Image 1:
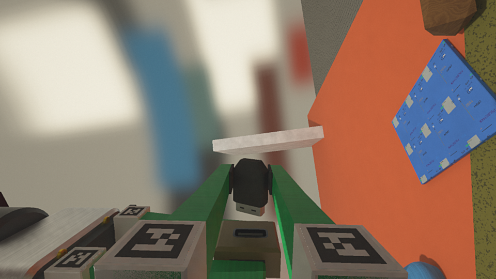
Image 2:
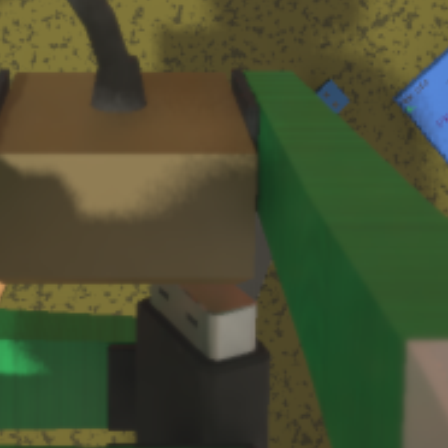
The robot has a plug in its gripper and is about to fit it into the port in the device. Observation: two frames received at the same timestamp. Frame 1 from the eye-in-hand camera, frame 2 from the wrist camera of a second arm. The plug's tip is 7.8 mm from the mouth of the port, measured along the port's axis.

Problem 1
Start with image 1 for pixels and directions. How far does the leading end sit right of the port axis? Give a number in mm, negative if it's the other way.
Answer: 0
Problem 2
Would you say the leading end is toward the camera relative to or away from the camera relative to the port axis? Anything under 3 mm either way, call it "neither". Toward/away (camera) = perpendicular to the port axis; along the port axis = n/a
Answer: Away
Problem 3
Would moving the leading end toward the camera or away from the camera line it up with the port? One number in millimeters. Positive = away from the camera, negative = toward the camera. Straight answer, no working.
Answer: -11
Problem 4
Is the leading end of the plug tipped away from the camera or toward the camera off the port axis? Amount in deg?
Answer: 0°
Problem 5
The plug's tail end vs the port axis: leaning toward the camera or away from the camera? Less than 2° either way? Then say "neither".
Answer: neither
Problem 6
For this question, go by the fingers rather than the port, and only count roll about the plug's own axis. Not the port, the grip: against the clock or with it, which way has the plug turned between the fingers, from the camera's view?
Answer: with
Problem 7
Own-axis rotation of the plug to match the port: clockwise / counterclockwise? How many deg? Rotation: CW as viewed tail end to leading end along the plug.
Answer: 25° counterclockwise
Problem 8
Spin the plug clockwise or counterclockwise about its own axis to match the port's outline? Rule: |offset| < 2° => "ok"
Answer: Counterclockwise
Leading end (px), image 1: [250, 211]
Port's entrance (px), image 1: [250, 232]
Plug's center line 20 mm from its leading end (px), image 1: [250, 180]
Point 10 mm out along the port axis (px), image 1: [250, 216]
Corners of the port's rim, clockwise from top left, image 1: [235, 229], [265, 229], [266, 236], [234, 236]
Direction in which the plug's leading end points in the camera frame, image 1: [-0.01, 0.99, 0.14]
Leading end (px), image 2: [201, 279]
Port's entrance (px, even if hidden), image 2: [118, 222]
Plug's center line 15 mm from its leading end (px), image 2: [199, 385]
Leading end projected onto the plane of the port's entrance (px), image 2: [201, 223]
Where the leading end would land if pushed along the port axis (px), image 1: [249, 223]
